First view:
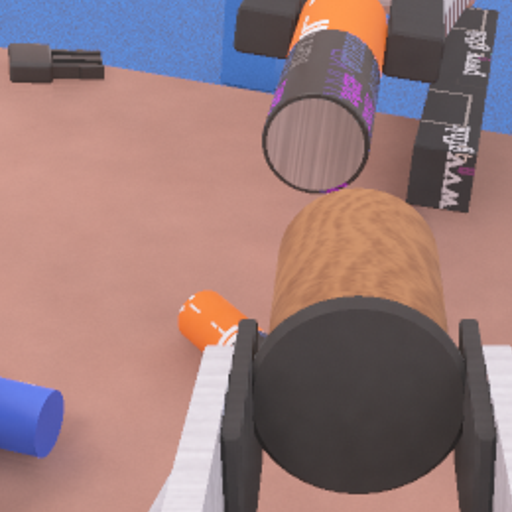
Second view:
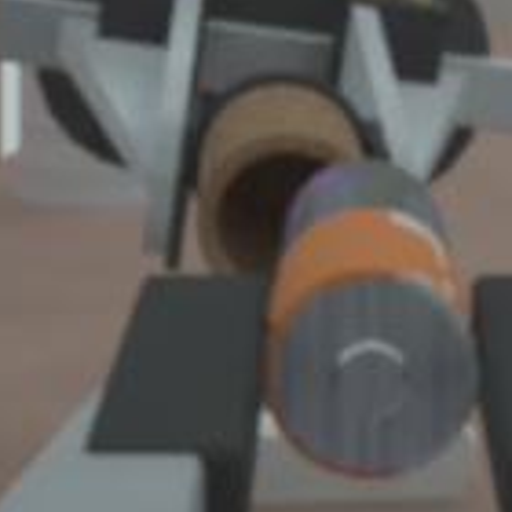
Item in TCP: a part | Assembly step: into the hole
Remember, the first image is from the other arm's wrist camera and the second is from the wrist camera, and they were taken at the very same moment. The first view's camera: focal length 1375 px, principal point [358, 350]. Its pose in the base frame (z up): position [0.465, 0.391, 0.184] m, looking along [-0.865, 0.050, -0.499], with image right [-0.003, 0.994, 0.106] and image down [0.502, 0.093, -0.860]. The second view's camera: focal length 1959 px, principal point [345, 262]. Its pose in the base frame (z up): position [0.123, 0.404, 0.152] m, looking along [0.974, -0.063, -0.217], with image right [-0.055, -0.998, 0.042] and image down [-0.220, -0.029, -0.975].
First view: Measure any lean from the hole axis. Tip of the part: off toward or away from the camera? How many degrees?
Away, 3°

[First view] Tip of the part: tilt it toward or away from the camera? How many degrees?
Toward, 3°

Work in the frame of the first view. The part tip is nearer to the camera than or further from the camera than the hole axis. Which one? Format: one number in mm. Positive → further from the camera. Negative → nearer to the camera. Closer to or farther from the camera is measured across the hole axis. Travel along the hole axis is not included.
-5

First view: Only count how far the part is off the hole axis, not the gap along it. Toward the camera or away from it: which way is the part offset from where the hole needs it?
Toward

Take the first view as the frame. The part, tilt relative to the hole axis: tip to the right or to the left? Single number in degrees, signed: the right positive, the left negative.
-4
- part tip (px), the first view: [315, 145]
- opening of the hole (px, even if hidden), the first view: [358, 263]
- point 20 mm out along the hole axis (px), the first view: [358, 199]
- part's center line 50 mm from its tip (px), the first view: [343, 26]
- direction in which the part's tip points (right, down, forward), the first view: [-0.06, 0.51, -0.85]
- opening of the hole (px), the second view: [287, 223]
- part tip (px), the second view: [365, 236]
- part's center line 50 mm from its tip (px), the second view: [370, 376]
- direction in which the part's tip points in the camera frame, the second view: [0.00, -0.20, 0.98]
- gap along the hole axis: 25 mm
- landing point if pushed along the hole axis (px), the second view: [349, 178]
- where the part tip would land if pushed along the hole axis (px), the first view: [309, 219]

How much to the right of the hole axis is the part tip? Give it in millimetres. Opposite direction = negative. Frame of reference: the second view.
6
